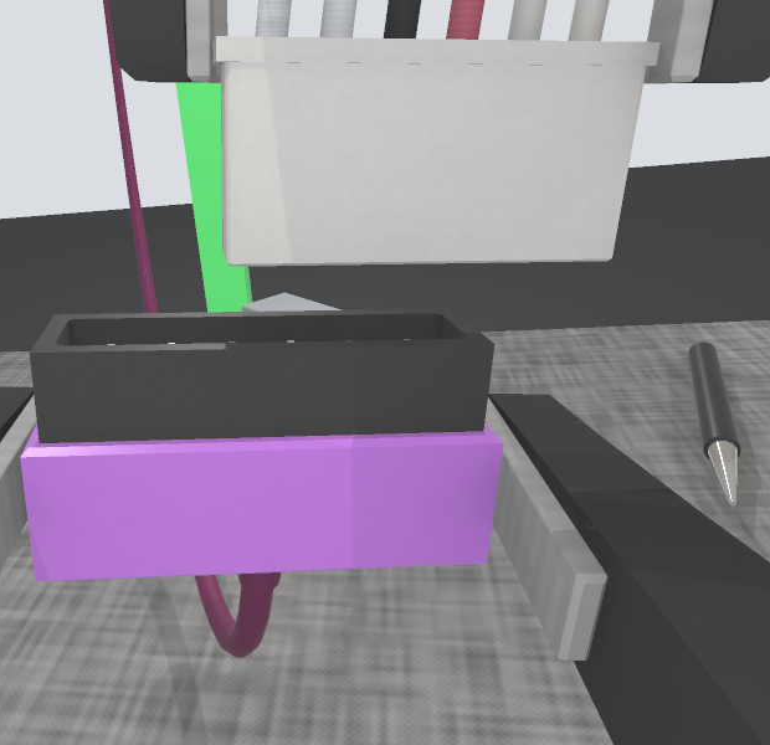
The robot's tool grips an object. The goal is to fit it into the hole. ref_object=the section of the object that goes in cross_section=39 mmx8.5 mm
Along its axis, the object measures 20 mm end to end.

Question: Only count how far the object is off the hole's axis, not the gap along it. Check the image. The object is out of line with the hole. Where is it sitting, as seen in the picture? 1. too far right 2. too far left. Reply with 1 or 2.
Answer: 1

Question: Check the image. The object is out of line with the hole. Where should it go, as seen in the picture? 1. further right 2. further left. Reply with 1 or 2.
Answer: 2

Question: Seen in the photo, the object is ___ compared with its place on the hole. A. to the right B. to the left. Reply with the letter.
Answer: A

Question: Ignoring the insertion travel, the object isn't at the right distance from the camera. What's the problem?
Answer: It's too far from the camera.

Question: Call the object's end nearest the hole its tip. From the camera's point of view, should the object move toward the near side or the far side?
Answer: Toward the near side.

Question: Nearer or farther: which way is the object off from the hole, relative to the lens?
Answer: Farther
